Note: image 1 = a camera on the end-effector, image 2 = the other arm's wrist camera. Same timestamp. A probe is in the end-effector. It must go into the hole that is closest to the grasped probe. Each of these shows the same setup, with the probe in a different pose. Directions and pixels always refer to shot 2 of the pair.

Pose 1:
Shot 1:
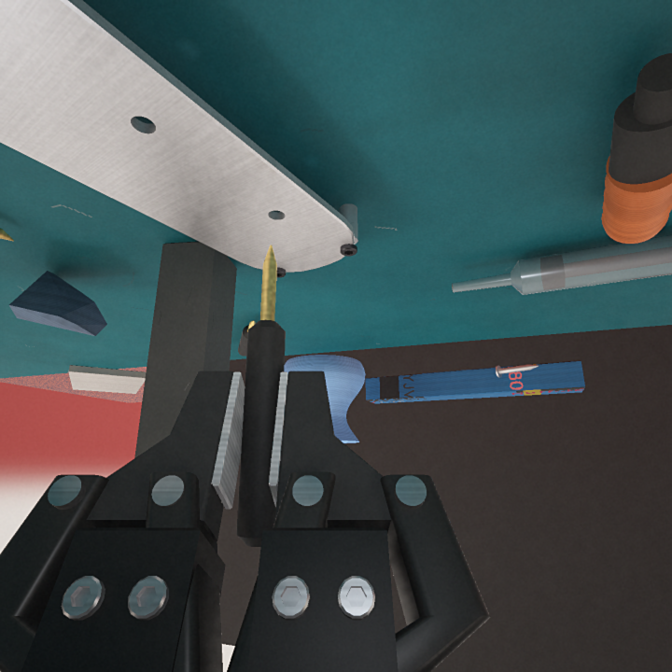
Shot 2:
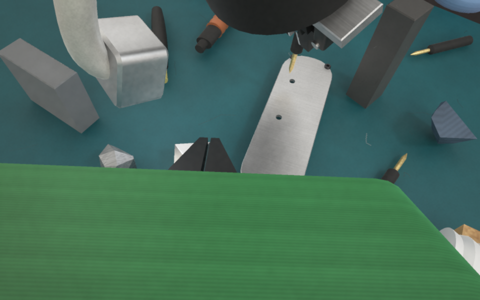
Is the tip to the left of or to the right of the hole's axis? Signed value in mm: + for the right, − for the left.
-3
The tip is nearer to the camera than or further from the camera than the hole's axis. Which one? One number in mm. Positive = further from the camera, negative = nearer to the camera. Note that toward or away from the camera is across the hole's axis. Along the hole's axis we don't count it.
-4
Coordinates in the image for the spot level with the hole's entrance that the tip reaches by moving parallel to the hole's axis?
(287, 84)

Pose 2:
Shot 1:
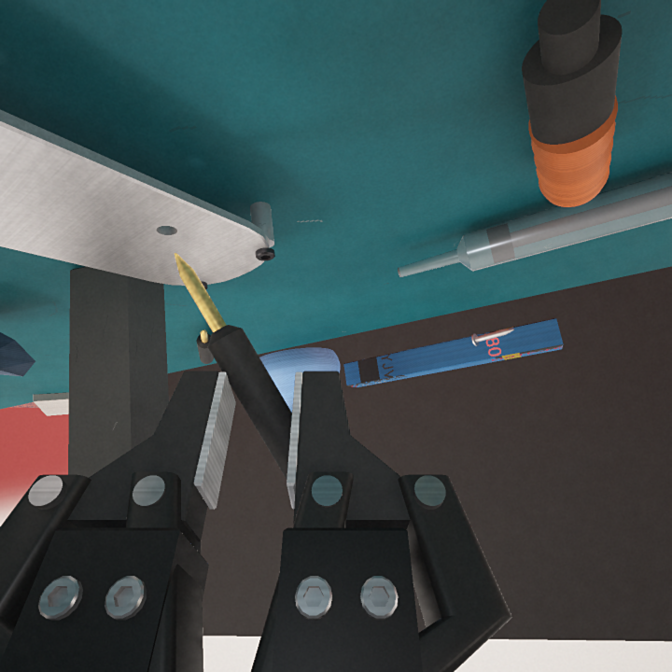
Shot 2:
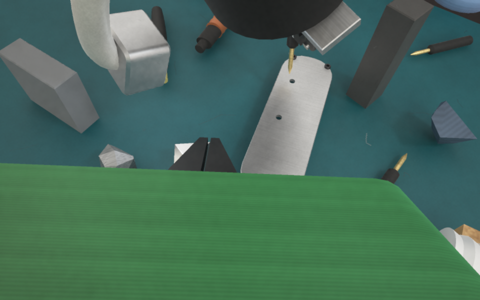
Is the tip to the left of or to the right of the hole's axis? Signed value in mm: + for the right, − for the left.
-3
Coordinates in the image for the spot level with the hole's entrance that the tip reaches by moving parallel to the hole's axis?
(287, 80)

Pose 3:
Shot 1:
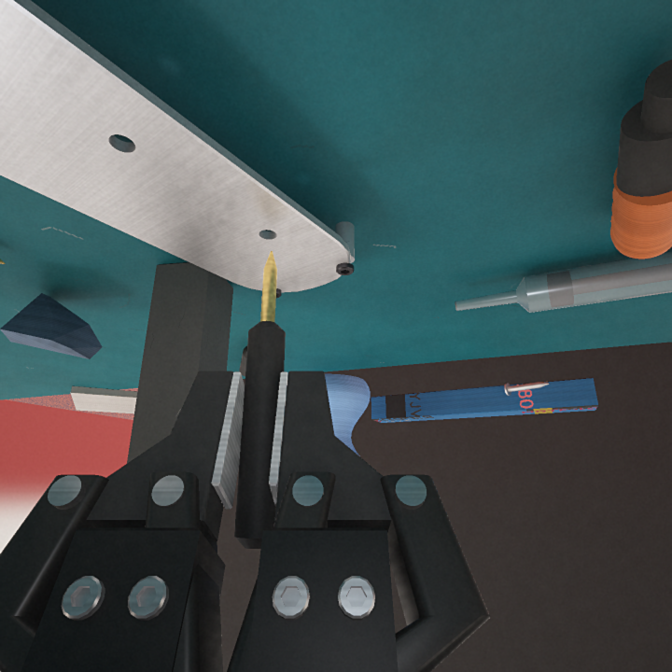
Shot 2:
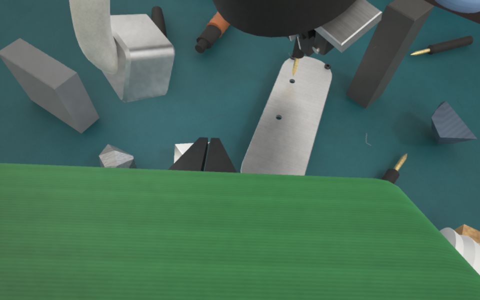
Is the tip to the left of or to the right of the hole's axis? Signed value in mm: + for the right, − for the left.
0
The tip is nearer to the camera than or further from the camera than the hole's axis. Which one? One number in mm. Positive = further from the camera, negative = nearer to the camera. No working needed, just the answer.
1
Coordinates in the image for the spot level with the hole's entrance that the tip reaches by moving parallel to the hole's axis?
(292, 80)

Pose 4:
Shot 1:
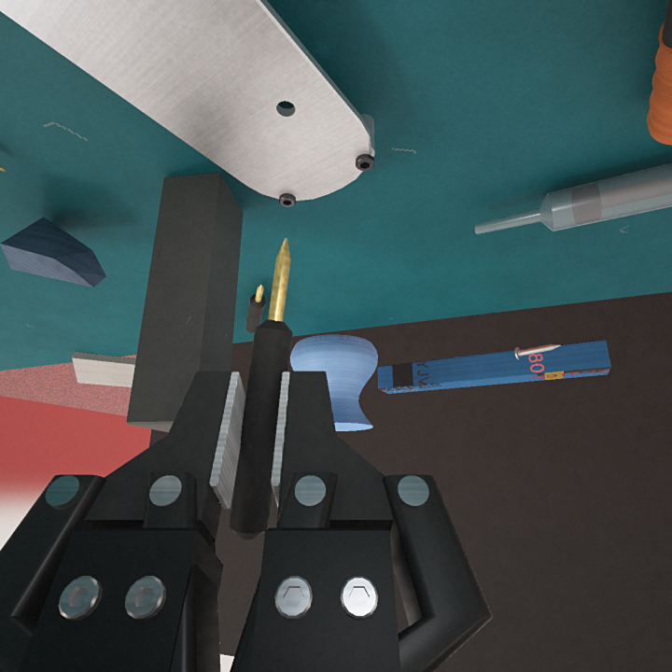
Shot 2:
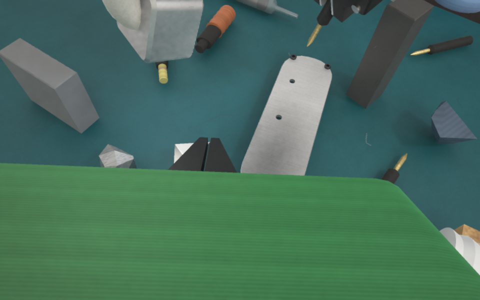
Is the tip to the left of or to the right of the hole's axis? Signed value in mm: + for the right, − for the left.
4
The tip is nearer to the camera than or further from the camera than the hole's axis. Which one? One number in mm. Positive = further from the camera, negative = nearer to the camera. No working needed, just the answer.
5
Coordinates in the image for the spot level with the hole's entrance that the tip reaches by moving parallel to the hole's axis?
(298, 77)
